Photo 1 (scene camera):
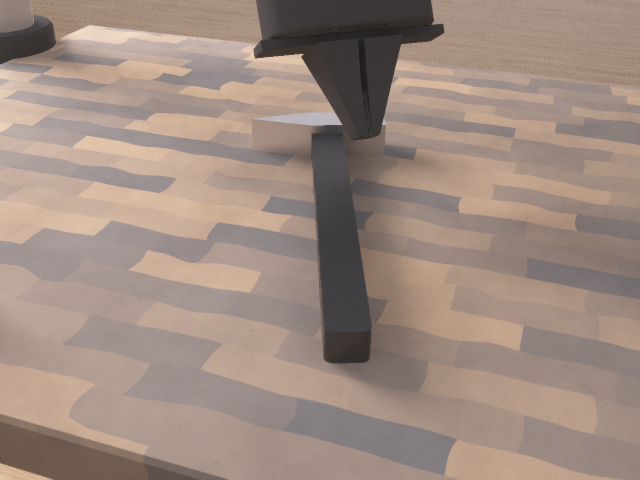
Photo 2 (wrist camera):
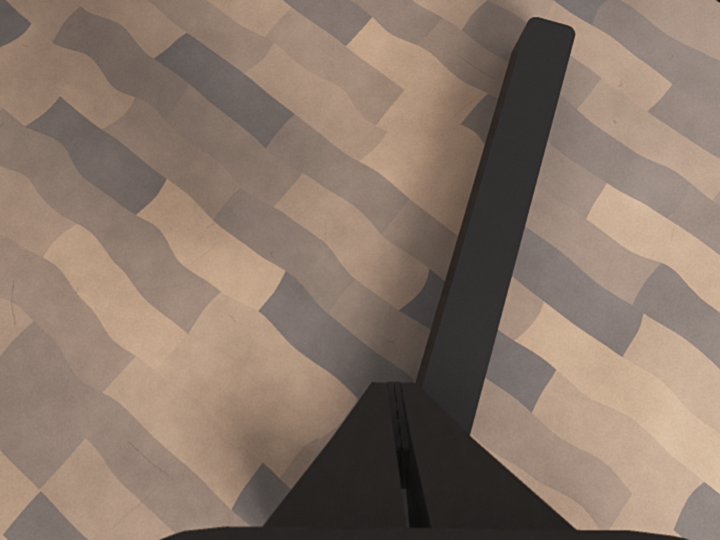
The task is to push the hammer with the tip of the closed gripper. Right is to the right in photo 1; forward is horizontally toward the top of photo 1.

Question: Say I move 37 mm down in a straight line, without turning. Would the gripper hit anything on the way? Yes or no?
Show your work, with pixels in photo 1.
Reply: Path of the gripper's tip: (365, 138) to (363, 192)
Height above the table: 34 mm to -3 mm
After 18 mm, a finger hits the hammer at (346, 159).
Answer: Yes
